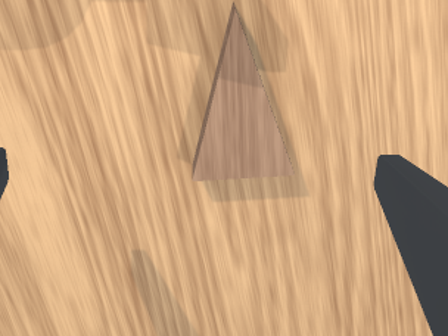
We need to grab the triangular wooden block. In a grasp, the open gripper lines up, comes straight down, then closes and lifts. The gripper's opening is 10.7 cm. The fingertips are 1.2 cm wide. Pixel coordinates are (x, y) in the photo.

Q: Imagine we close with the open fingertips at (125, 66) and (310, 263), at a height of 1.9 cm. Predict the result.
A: The fingers miss it, and close on air.
